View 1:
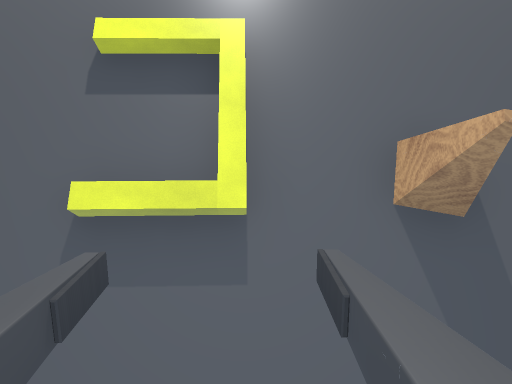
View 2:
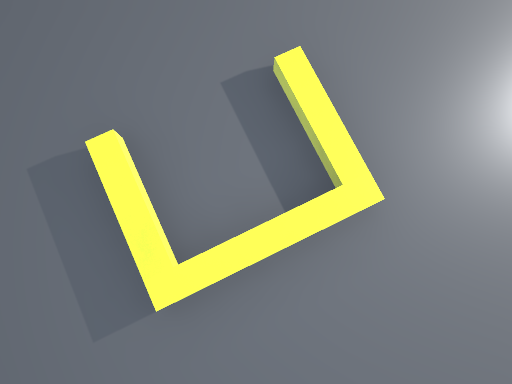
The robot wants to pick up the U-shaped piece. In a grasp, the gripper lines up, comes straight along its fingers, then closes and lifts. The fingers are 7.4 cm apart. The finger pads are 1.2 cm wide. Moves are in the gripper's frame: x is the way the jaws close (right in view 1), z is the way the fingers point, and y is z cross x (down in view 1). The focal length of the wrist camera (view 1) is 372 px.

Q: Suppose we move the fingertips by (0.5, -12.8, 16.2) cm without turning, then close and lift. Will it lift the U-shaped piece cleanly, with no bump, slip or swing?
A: No.

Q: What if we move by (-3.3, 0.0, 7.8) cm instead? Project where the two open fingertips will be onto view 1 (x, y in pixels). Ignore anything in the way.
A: (97, 212) and (231, 211)

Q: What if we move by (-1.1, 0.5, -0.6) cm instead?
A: (70, 290) and (288, 287)
